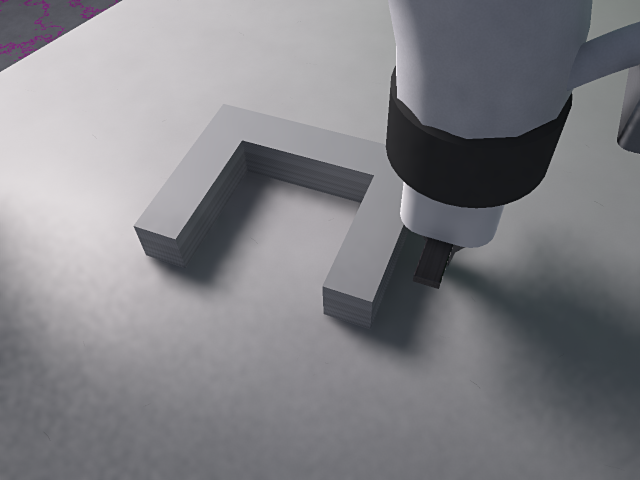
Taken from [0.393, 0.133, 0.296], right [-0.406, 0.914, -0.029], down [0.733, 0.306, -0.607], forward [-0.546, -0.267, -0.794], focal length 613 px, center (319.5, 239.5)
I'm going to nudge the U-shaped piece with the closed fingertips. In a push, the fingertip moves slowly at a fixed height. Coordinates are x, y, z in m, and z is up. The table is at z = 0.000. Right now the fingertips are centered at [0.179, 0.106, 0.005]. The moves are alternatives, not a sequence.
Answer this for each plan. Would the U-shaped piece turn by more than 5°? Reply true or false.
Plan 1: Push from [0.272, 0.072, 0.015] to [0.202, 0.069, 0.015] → true
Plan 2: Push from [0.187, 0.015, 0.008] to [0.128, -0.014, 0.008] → false
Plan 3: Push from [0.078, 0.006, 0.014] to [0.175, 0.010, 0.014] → false
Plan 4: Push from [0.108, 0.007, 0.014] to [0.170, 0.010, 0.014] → false
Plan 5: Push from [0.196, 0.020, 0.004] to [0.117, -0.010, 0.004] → false
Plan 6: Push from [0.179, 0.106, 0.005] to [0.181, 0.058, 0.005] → false
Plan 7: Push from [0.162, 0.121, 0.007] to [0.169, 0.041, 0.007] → false
